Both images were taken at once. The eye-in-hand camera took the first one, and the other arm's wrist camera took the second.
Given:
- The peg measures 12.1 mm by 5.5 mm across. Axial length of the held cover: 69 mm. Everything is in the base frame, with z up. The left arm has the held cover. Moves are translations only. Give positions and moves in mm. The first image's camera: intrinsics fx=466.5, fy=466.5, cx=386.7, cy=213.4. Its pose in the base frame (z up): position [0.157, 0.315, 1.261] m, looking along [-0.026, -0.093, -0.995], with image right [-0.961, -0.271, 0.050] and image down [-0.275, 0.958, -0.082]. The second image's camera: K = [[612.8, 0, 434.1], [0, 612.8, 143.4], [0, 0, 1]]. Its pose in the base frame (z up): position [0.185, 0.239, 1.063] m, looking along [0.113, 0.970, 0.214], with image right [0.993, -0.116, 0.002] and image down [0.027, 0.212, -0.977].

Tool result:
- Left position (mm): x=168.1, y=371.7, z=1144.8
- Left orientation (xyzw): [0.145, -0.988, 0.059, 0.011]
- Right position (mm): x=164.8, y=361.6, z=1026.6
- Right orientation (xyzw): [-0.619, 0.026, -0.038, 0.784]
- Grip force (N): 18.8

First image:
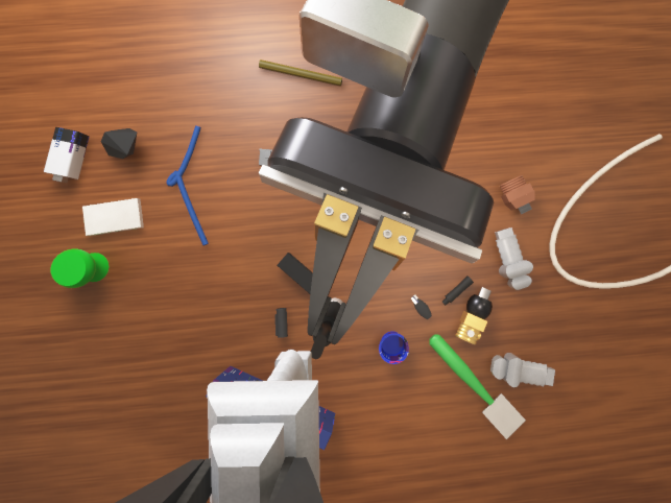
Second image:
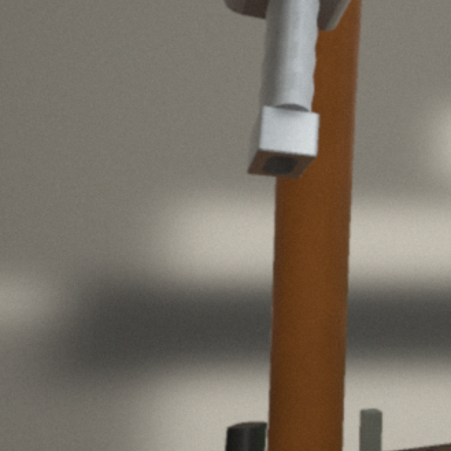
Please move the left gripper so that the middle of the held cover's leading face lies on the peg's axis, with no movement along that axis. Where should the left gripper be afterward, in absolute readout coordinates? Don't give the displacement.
x=165.3, y=376.1, z=1144.3

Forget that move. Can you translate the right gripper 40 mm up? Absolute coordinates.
x=164.8, y=361.6, z=1066.6
